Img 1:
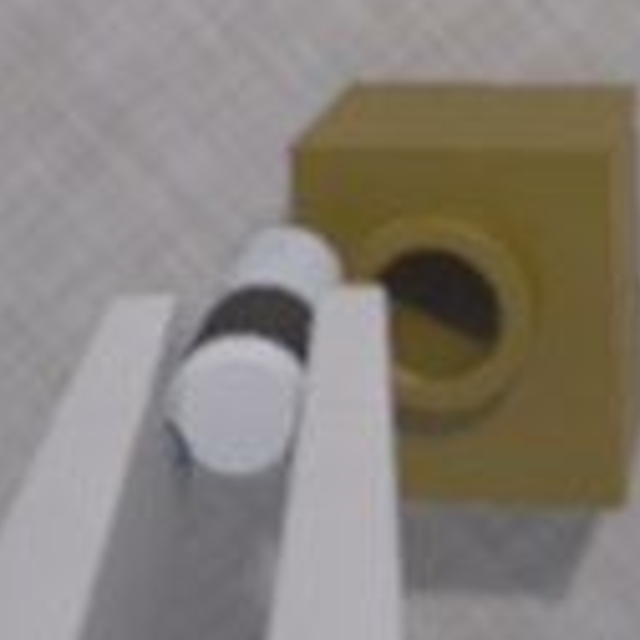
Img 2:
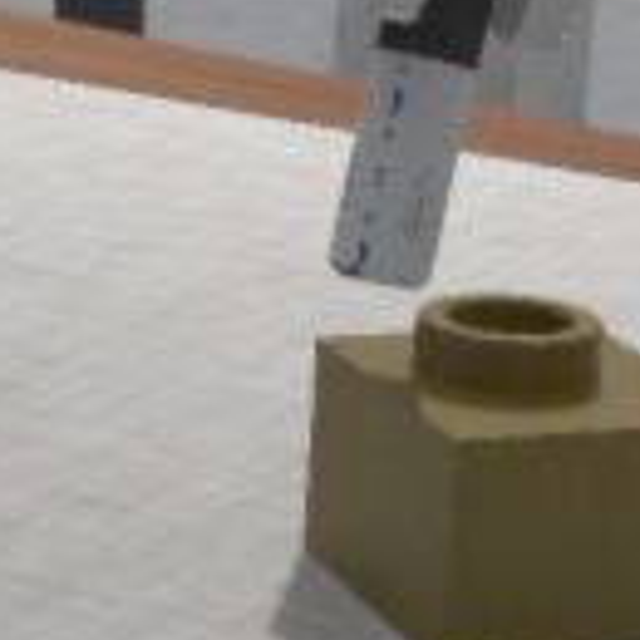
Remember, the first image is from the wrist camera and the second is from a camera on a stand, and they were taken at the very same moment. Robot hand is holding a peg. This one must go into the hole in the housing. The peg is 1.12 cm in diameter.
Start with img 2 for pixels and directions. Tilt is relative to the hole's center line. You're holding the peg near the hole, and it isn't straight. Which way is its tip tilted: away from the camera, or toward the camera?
toward

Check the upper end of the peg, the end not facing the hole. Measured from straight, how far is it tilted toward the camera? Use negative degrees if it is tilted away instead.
-13°

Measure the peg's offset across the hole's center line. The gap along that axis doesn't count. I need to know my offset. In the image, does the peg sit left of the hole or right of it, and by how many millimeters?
Left of it, 14.6 mm

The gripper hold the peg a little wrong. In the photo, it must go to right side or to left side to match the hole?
Right side

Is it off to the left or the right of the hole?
left

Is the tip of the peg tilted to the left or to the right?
The tip is tilted to the left.

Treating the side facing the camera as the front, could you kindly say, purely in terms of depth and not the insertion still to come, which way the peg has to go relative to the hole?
Toward the back

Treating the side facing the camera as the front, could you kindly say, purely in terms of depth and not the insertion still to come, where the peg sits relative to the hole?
In front of it

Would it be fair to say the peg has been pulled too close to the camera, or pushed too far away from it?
pulled
